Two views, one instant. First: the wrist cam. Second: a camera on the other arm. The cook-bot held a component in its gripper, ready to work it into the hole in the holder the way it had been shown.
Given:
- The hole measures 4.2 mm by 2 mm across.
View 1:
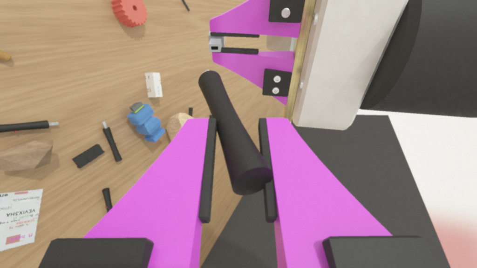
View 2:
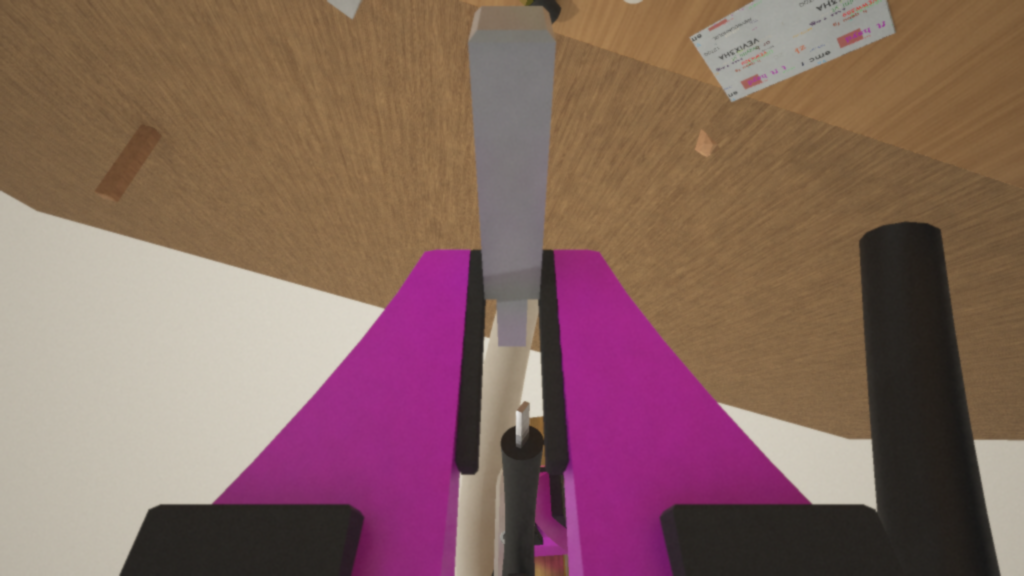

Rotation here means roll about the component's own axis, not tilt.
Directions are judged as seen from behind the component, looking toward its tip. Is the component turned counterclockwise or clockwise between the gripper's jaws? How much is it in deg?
30° counterclockwise
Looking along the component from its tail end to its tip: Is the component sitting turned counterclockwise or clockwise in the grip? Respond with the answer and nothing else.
counterclockwise
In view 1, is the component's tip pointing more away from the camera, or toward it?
away
